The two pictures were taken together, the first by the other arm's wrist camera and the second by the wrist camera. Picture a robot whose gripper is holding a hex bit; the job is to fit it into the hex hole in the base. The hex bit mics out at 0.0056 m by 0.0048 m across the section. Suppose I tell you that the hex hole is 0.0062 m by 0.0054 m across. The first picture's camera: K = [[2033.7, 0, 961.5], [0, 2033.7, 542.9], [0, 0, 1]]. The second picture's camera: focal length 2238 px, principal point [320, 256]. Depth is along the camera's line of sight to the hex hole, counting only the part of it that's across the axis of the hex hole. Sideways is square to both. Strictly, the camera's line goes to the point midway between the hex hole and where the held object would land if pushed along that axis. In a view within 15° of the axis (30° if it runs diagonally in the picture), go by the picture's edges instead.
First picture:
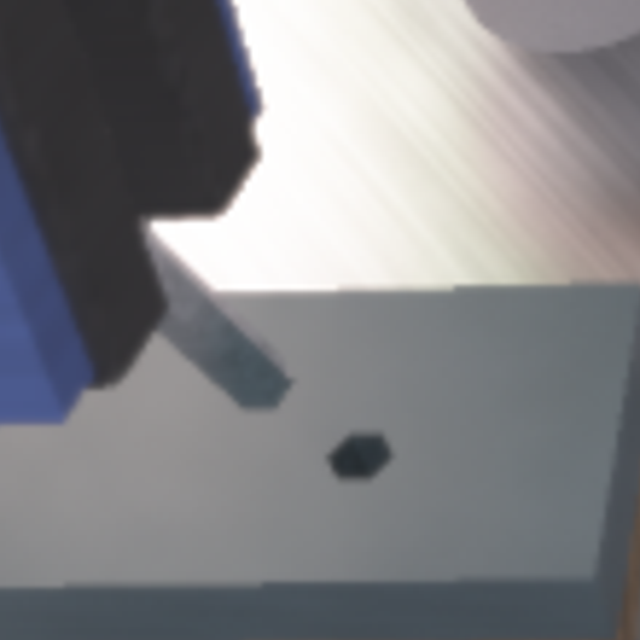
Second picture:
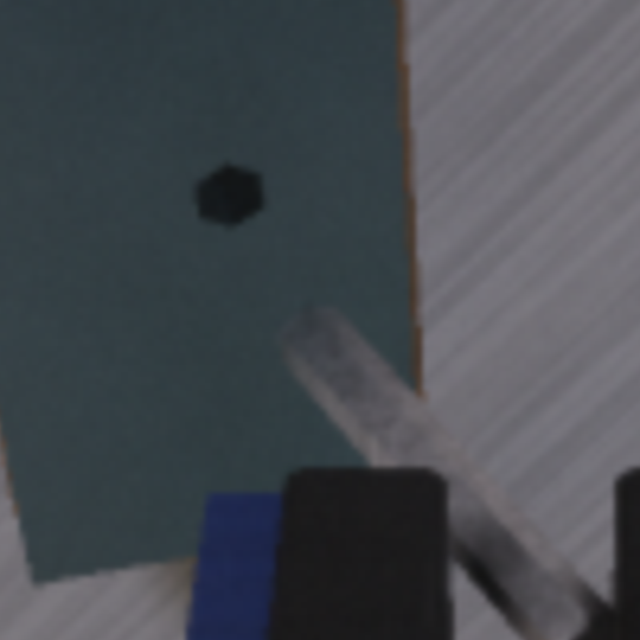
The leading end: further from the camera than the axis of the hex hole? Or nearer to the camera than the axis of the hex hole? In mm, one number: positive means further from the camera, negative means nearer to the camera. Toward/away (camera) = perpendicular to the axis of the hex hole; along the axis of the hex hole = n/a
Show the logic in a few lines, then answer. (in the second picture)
The second picture: leading end at [306, 331], hex hole at [230, 196]
The first picture: leading end at [264, 384], hex hole at [360, 457]
Let g be the gap along the axis, d the offset away from the second picture's camera, and s the offset to the right in the second picture
s ≈ 2.7 mm
In the second picture it looks 11.2 mm out along the axis: 0.58 g + 0.81 d - 0.01 s = 11.2
In the first picture it looks -4.5 mm across the axis (right is positive): -0.92 d - 0.38 s = -4.5
Solving: g = 14.1 mm, d = 3.8 mm
So: +3.8

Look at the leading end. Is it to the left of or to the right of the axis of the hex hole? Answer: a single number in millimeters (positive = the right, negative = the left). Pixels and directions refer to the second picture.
+2.7

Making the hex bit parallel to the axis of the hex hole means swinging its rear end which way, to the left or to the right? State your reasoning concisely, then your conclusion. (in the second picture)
Leading end at [306, 331]
30 mm back along its center line: [526, 579]
If it were straight, that would be at [391, 617]
The difference has a component of 141.8 px to the right
At about 15.55 px/mm, that's 141.8 / 15.55 = 9.1 mm
Its rear end leans asin(9.1 / 30) = 18° that way, so its leading end points to the left
So: Left
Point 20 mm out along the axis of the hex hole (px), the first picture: [287, 307]
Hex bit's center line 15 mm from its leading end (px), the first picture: [186, 310]
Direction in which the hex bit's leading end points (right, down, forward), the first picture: [0.08, 0.31, 0.95]
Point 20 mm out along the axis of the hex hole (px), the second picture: [273, 353]
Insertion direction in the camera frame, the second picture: [-0.19, -0.58, 0.79]
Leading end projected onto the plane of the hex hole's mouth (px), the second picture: [274, 223]
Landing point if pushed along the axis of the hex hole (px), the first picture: [317, 486]

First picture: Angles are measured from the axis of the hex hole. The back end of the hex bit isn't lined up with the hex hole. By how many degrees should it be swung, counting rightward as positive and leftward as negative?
+10°

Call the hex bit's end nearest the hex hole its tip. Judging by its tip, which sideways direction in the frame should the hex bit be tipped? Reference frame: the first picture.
Left

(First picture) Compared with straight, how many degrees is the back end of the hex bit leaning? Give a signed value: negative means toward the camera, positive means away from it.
-15°
